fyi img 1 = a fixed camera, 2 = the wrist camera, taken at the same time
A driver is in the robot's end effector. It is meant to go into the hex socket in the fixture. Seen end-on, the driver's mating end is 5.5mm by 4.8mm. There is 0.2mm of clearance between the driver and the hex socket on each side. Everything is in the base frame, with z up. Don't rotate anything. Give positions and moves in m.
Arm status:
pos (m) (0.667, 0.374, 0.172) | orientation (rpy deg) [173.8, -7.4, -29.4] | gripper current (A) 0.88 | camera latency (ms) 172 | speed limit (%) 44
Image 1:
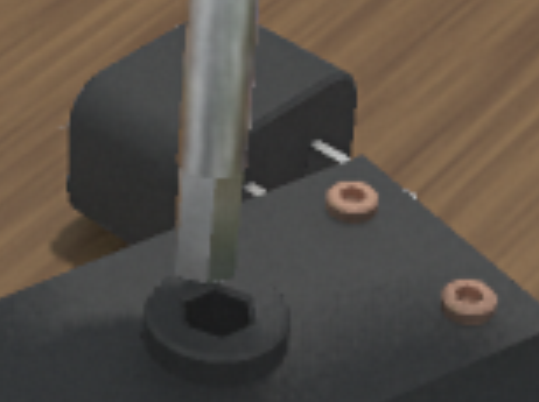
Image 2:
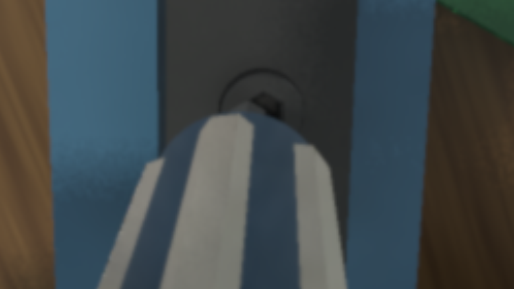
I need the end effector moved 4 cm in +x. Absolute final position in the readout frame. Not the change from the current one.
(0.707, 0.374, 0.172)
